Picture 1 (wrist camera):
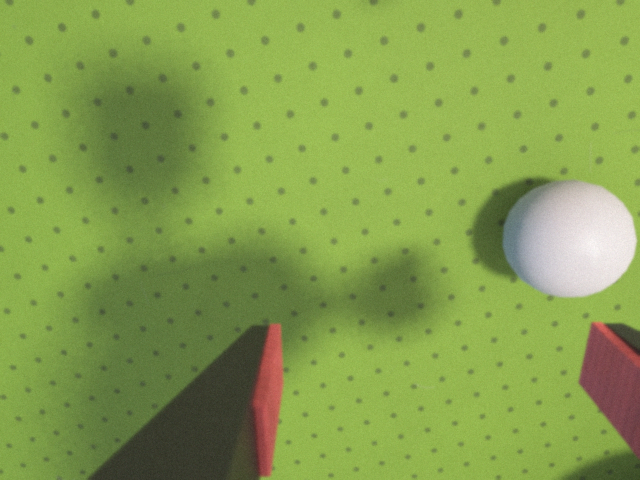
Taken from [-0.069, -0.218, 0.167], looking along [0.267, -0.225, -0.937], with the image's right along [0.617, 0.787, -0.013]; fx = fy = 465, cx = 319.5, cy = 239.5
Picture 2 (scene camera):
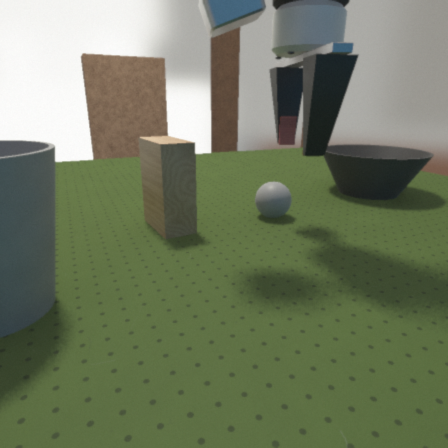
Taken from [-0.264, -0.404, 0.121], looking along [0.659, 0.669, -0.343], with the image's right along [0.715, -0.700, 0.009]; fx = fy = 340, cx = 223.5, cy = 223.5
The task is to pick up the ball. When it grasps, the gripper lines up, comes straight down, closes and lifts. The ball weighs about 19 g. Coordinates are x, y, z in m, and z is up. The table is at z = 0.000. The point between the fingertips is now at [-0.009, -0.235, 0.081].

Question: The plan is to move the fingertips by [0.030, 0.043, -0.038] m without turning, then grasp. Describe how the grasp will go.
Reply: The fingers miss it, and close on air.

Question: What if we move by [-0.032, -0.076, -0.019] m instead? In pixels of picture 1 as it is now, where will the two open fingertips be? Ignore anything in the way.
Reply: [3, 380] and [239, 378]

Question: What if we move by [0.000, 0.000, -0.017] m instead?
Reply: [288, 315] and [548, 314]
